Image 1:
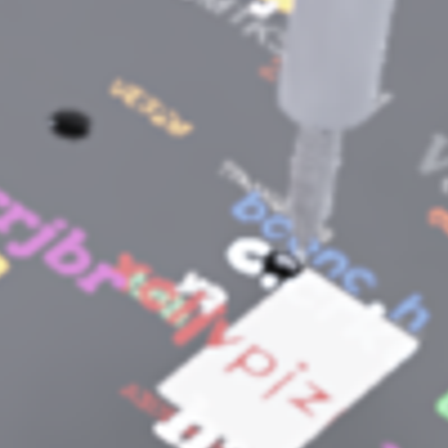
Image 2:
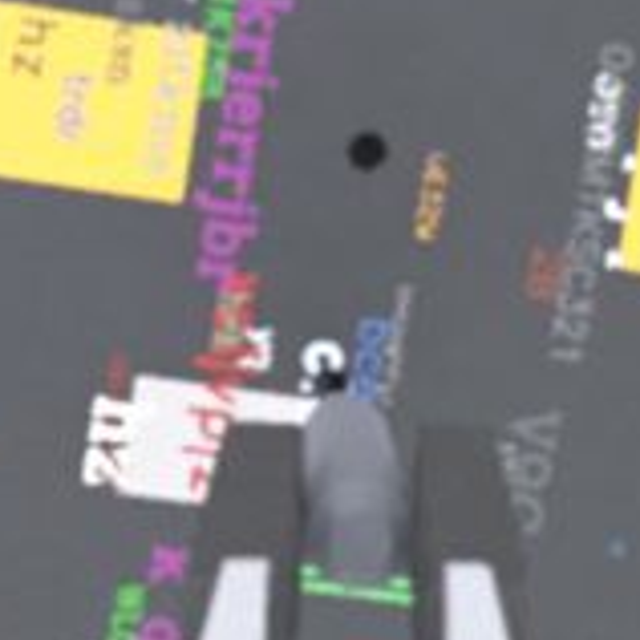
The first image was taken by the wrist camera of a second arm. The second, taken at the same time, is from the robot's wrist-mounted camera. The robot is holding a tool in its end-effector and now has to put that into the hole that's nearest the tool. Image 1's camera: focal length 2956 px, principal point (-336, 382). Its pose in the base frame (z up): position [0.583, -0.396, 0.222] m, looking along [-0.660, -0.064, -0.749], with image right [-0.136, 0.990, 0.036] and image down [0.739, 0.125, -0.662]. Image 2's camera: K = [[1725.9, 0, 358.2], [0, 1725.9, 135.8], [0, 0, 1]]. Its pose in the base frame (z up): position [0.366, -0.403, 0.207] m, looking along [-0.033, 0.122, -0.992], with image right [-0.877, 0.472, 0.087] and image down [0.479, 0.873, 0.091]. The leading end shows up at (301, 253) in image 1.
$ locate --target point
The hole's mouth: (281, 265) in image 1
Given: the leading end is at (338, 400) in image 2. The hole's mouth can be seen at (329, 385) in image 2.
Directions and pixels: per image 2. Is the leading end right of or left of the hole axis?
Right
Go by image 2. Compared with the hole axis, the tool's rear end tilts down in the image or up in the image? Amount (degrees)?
Up, 4 degrees
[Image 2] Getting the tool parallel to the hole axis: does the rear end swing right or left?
Right
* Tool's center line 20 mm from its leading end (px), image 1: (325, 102)
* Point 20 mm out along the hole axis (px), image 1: (323, 116)
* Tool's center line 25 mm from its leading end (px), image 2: (345, 445)
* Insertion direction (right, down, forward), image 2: [-0.09, -0.09, 0.99]
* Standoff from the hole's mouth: 1.9 mm
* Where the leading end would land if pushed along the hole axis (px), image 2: (336, 396)
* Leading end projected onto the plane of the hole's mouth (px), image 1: (297, 266)
